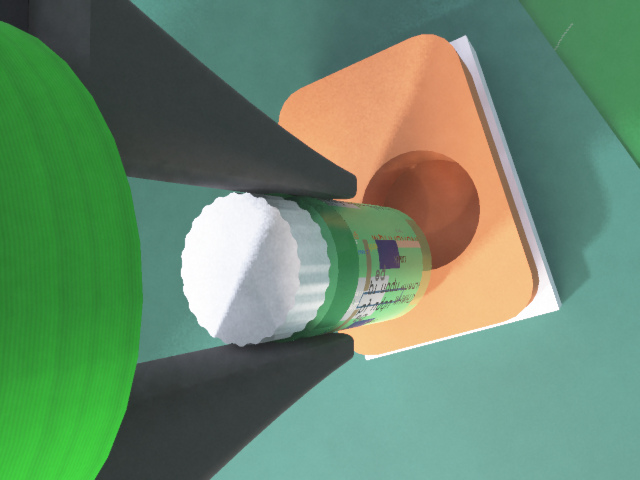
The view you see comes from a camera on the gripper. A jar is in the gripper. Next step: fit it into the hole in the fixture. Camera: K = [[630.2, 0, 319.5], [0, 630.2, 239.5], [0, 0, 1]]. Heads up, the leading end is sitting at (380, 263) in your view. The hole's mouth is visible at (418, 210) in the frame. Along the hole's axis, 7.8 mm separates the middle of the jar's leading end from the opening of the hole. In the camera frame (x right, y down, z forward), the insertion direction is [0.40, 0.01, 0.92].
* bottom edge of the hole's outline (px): (414, 271)
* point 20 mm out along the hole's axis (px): (401, 207)
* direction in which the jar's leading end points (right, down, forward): [0.53, 0.01, 0.85]
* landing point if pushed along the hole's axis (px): (388, 262)
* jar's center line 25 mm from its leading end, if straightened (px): (353, 265)
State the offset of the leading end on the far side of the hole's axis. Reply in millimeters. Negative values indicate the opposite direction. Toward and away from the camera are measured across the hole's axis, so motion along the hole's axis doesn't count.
9.1
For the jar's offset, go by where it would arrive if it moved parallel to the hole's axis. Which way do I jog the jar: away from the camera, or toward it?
toward
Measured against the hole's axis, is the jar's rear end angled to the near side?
no
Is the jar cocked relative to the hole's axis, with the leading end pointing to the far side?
no
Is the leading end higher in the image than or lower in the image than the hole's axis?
lower
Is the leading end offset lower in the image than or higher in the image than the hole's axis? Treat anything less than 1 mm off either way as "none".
lower
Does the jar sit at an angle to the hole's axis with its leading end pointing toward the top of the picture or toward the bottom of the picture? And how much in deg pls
0.4° up
